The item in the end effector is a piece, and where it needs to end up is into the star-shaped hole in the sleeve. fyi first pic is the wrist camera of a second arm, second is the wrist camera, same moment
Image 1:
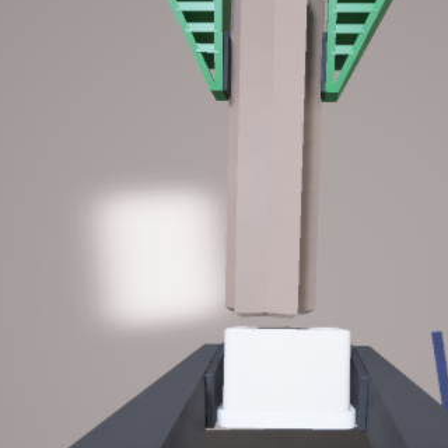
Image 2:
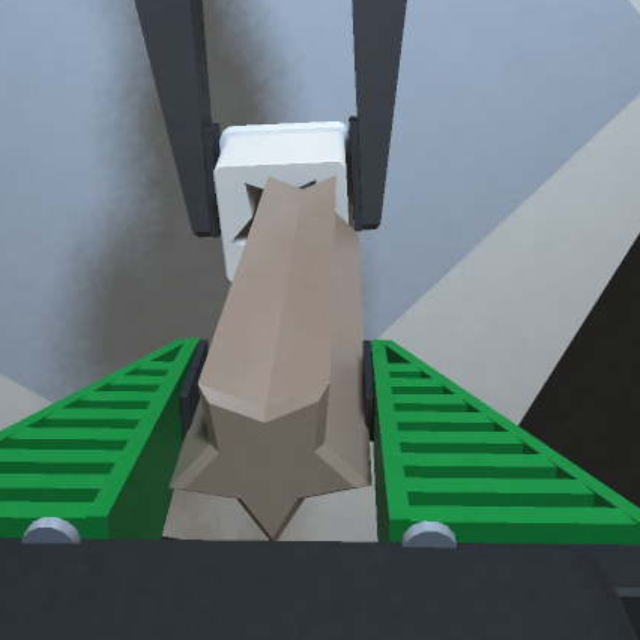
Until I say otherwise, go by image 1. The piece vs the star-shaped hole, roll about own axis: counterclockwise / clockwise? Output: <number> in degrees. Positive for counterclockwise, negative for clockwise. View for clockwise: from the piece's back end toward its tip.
-1
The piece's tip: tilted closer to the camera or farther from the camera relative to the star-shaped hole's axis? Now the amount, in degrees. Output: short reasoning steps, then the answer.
If it were straight, the piece would be seen about 90° from end-on
It's seen about 84° from end-on
Its back end leans 90 - 84 = 6° closer to the camera, so its tip points farther from the camera
Answer: farther, 6°
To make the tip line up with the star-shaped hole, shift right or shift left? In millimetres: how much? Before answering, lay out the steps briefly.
Tip at (268, 313), star-shaped hole at (287, 328)
Gap along the axis ≈ 4.0 mm
Pushed straight in, it lands at (268, 328)
Its miss has a component of 19.4 px left
Scale that way ≈ 3.53 px/mm
Offset = 19.4 / 3.53 = 5.5 mm
Answer: right, 5.5 mm
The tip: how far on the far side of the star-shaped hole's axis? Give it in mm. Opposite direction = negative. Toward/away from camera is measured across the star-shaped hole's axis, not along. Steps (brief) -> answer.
Image 1: tip at (268, 313), star-shaped hole at (287, 328)
Image 2: tip at (304, 217), star-shaped hole at (284, 224)
Let g be the gap along the axis, d the offset away from image 1's camera, and s the offset to the right in image 1
s ≈ -5.5 mm
In image 1 it looks 3.9 mm out along the axis: 1.0 g + 0.03 d = 3.9
In image 2 it looks -2.3 mm out along the axis: 0.47 g + 0.87 d + 0.19 s = -2.3
Solving: g = 4.0 mm, d = -3.6 mm
Answer: -3.6
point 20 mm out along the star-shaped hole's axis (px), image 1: (289, 259)
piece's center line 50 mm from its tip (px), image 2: (289, 317)
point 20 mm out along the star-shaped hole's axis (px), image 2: (278, 265)
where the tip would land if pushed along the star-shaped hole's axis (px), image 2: (304, 210)
